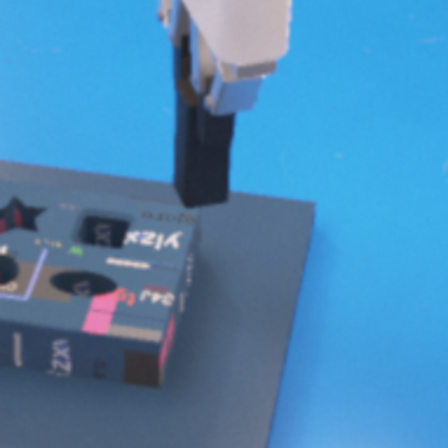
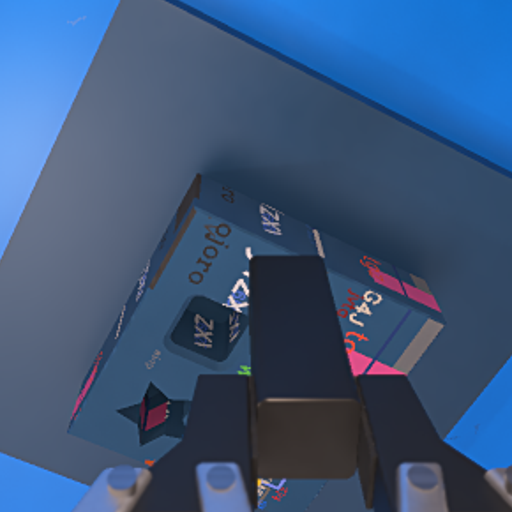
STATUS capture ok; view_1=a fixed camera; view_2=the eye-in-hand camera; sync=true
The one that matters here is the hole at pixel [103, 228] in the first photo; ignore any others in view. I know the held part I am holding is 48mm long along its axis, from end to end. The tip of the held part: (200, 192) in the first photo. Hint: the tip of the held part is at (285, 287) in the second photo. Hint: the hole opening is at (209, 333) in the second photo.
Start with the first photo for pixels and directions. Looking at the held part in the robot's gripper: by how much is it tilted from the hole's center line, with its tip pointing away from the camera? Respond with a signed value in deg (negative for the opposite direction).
0.0

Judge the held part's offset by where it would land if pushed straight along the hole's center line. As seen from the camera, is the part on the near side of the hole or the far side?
near

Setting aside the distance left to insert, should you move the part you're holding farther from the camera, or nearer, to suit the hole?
Farther

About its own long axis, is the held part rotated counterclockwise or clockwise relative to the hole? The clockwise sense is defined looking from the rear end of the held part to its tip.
counterclockwise

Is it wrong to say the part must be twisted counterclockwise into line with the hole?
Yes
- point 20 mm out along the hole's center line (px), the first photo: (103, 189)
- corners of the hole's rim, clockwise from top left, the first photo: (85, 210), (132, 217), (121, 246), (73, 239)
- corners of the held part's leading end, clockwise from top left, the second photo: (248, 254), (324, 254), (320, 318), (248, 318)
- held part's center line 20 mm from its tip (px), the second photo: (293, 339)
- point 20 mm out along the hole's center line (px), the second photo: (207, 379)
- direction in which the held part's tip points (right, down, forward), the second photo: [0.00, -0.33, 0.94]
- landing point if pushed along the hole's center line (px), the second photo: (278, 234)
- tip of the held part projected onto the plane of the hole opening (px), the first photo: (198, 244)

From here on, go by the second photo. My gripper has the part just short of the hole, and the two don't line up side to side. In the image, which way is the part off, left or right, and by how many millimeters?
Right, 21.3 mm
